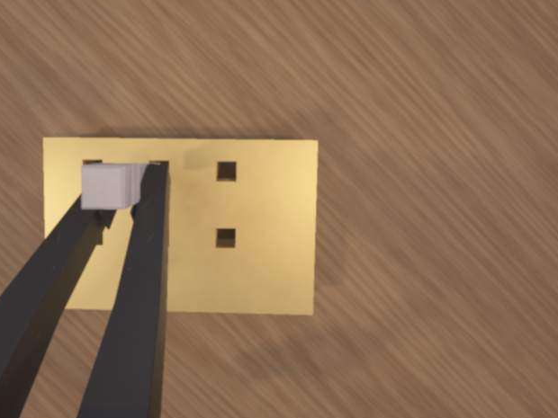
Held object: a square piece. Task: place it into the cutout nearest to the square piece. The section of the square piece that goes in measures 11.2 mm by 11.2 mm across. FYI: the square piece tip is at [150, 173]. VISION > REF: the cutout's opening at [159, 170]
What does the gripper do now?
It's lined up and straight, so guide it straight in.
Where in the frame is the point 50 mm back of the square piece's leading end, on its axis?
[111, 184]
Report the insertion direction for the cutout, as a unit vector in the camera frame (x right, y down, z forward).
[0.02, -0.05, 1.00]
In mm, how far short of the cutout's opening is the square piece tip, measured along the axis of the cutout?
20.3 mm
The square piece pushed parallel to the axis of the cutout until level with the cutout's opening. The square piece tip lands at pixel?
[159, 170]
